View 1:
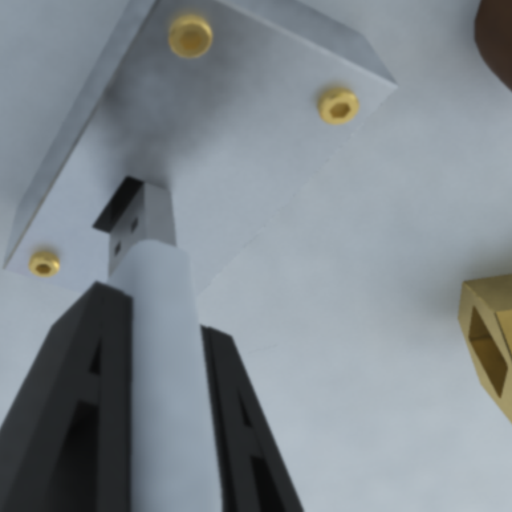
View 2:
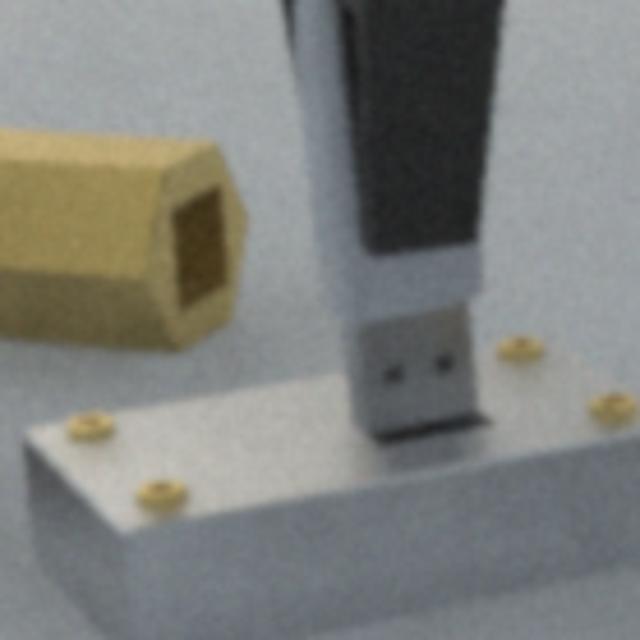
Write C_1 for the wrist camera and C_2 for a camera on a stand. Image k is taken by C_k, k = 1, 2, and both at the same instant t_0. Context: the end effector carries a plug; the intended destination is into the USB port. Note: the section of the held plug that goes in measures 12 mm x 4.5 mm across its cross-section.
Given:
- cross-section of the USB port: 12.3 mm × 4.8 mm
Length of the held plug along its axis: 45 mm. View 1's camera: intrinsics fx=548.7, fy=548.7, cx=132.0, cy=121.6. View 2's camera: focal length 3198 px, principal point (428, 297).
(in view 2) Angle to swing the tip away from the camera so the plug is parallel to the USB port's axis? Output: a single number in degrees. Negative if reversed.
-1

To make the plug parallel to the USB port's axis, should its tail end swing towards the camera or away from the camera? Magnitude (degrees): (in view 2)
Away, 1 deg

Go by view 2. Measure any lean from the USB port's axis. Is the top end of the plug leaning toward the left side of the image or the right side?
Left side

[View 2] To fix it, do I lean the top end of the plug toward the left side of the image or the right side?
Right side

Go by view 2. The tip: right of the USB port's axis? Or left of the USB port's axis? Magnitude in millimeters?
Left, 1.4 mm

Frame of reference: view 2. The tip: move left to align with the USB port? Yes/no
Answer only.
No

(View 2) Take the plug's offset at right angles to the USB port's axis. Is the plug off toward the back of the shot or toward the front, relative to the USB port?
Toward the back

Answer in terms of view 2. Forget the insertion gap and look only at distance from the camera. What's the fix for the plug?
Move it toward the camera.

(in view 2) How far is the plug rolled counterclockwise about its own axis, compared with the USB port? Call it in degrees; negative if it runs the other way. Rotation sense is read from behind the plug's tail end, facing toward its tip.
0

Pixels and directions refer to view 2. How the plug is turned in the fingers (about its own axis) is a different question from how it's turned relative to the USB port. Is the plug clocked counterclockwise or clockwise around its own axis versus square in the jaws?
Counterclockwise
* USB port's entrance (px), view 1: (122, 207)
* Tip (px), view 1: (139, 213)
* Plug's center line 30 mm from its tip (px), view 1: (145, 418)
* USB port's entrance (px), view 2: (430, 428)
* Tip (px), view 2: (415, 418)
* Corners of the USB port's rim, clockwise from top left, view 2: (362, 432), (478, 410), (498, 424), (381, 446)
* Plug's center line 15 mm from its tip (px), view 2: (401, 272)
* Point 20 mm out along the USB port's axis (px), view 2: (419, 231)
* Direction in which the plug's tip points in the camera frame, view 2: [0.09, 0.95, 0.30]
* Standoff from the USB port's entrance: 0.4 mm
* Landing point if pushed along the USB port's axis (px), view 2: (415, 421)
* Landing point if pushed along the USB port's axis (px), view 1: (139, 211)

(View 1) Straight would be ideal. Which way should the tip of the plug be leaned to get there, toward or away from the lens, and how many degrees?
Toward the lens, 2°

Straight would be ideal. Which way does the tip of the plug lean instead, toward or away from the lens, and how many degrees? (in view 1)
Away from the lens, 2°
